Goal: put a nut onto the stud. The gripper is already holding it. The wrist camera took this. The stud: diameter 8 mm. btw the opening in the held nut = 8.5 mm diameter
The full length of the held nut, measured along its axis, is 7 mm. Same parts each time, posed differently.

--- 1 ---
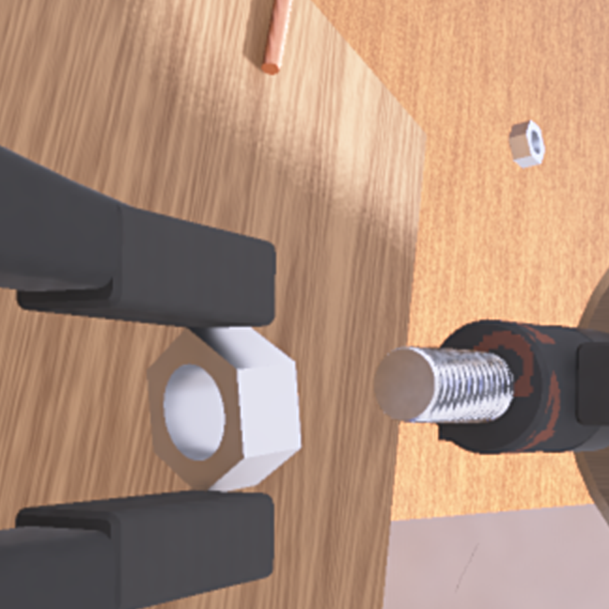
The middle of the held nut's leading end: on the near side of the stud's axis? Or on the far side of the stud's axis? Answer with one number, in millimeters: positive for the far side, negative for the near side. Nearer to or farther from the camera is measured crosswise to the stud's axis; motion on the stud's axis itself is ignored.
3

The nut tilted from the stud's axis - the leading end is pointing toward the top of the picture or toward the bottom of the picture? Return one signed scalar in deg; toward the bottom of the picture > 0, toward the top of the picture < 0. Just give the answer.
-7
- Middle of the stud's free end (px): (404, 384)

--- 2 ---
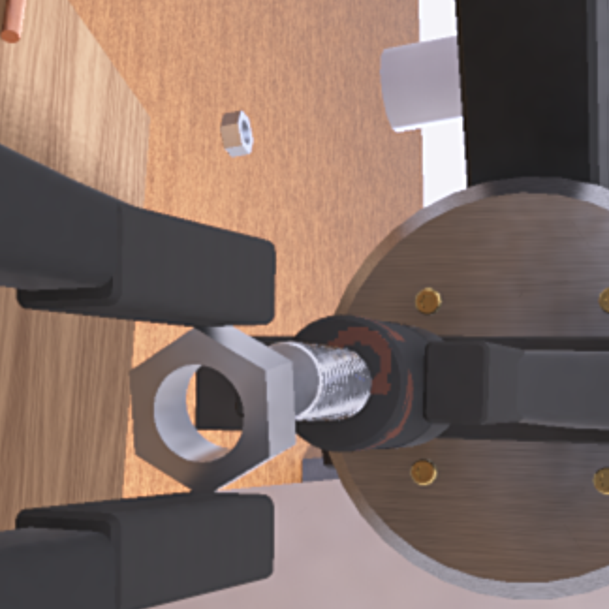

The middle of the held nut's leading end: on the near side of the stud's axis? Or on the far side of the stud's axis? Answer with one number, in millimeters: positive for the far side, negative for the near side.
1

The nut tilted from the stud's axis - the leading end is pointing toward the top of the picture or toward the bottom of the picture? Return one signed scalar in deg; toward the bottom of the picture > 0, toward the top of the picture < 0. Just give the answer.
-8
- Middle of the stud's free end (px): (284, 381)

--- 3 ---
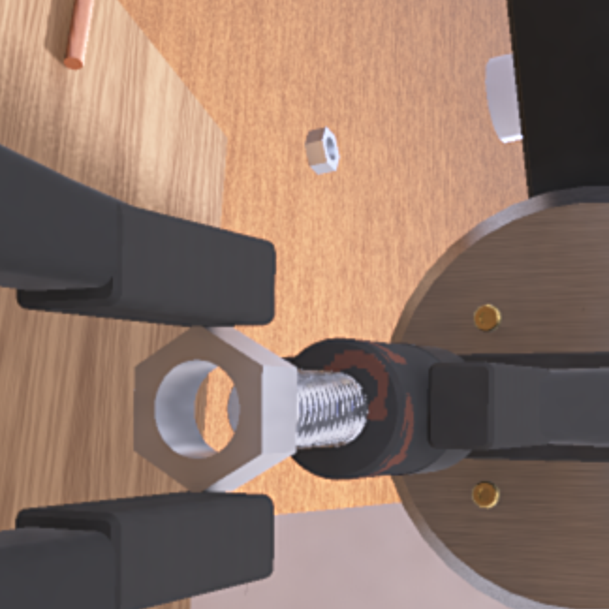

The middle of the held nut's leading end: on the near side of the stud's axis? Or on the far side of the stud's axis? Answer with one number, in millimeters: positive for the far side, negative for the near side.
0

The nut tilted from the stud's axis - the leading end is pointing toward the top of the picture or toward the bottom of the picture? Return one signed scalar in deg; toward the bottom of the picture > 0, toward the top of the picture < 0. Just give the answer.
0
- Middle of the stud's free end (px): (261, 409)

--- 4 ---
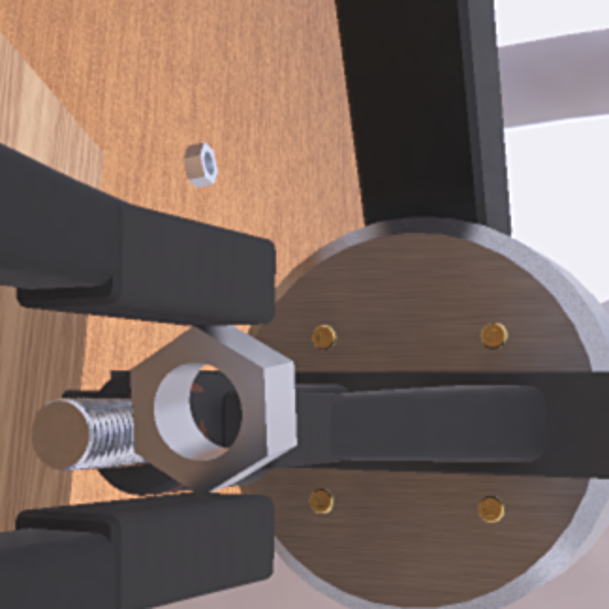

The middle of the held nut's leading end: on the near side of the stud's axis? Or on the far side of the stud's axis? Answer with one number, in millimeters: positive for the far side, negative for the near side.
-25

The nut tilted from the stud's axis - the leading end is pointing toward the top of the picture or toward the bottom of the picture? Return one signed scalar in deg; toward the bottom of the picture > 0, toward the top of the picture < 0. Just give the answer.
-7
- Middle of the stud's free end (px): (60, 434)

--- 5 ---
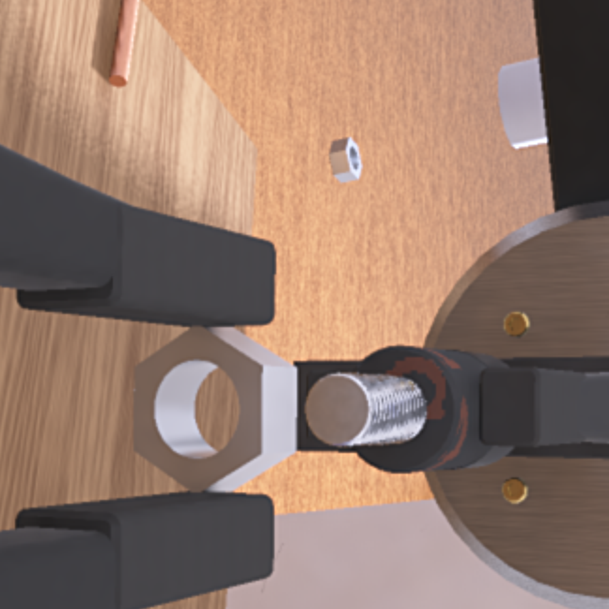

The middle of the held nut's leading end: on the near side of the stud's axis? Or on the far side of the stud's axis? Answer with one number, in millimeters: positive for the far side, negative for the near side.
0

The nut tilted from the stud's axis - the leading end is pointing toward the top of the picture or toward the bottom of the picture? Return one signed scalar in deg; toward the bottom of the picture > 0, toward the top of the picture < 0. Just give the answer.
0
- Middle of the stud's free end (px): (337, 409)

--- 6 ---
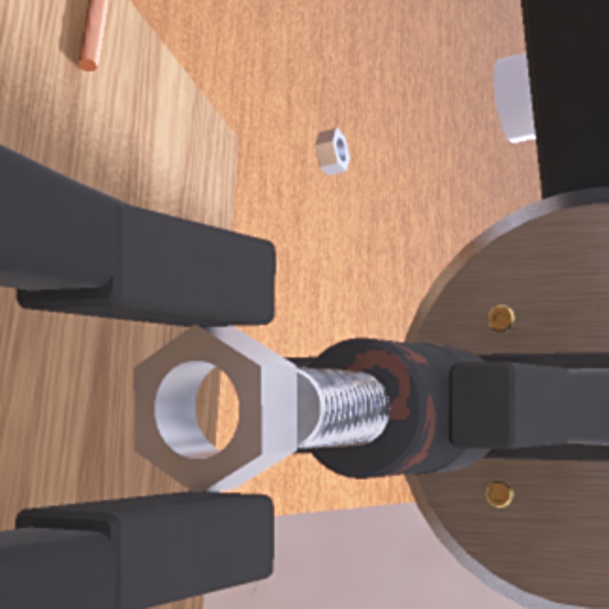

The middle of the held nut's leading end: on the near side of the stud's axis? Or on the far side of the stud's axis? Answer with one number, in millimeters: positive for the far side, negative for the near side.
1

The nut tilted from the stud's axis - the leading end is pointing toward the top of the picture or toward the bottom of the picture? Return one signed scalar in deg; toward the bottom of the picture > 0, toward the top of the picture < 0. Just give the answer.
-2
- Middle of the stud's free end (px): (286, 408)

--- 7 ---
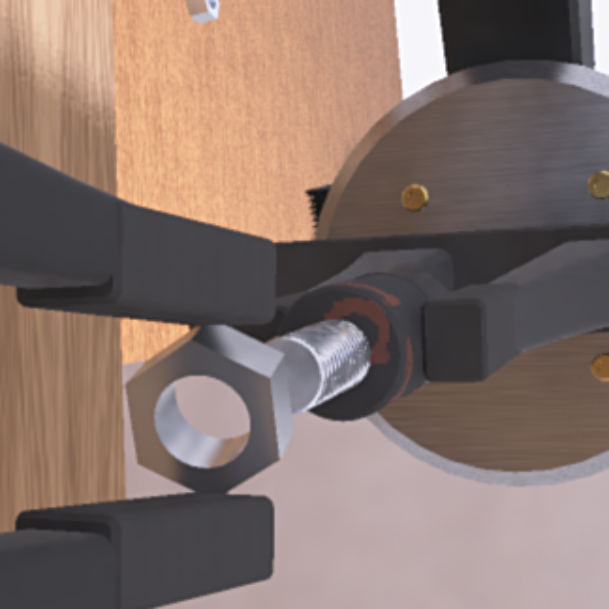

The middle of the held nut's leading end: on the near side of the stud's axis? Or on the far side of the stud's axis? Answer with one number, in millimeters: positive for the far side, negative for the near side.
2

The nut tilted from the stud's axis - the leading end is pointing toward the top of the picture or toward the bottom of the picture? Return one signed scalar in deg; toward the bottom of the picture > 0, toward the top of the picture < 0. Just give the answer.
-13
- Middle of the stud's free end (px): (285, 375)

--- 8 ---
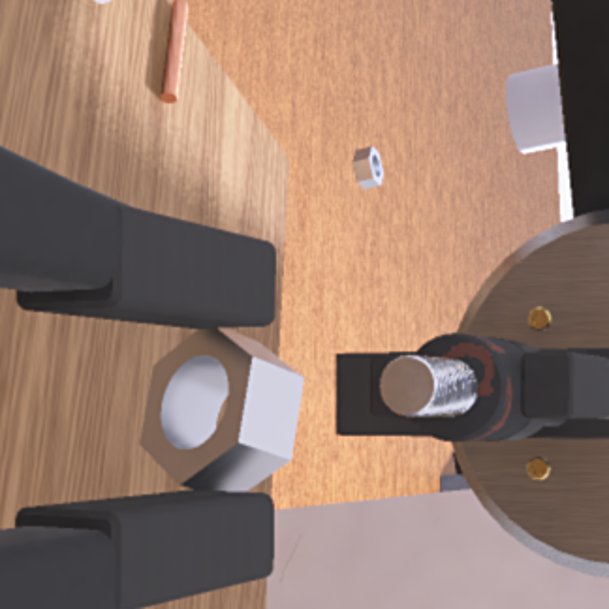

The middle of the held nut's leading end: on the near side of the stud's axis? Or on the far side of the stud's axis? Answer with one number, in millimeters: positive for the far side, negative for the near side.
-5

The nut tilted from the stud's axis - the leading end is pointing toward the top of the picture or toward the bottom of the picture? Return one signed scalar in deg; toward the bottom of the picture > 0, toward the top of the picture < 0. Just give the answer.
14
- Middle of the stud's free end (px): (407, 385)
